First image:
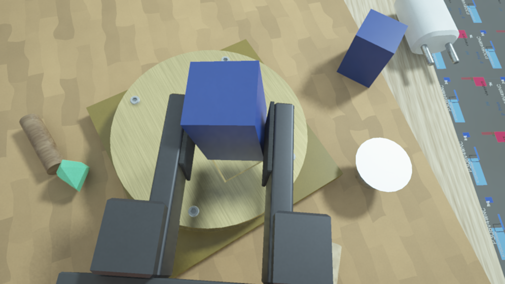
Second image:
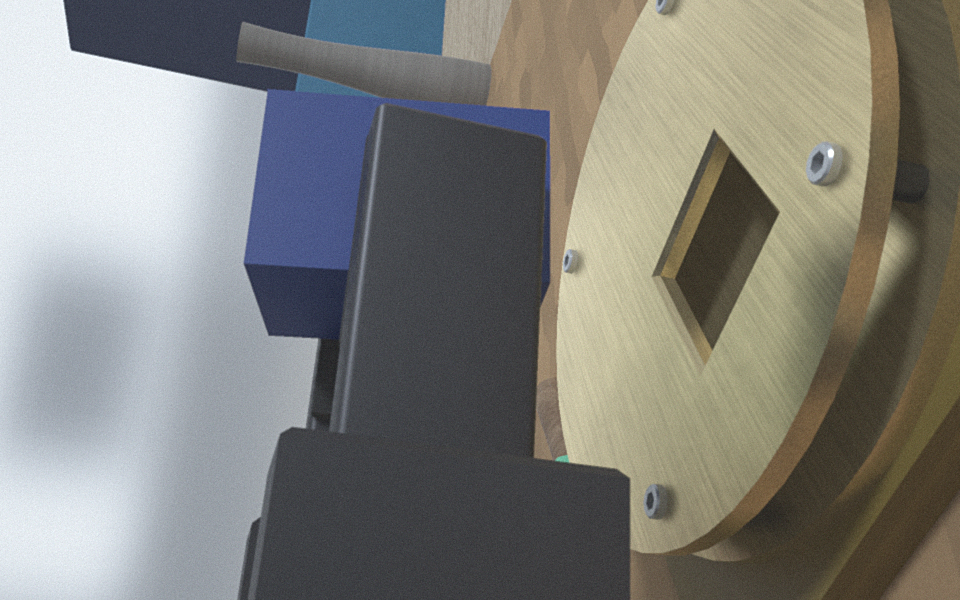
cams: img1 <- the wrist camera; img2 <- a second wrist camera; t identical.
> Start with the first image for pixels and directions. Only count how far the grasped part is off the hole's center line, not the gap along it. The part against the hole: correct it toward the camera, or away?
away

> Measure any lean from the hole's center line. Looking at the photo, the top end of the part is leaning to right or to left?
left

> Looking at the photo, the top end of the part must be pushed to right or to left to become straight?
right

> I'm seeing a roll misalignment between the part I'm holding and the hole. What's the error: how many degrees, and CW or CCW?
35° CW

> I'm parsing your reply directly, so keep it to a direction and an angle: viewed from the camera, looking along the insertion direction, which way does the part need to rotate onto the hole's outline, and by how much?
counterclockwise 35°

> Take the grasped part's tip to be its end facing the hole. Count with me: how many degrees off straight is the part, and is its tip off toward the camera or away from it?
2 degrees, away from the camera.

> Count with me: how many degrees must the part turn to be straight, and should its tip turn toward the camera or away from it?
2 degrees, toward the camera.

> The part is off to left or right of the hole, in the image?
Right

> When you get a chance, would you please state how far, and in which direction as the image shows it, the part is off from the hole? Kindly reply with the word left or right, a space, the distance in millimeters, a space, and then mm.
right 1.1 mm
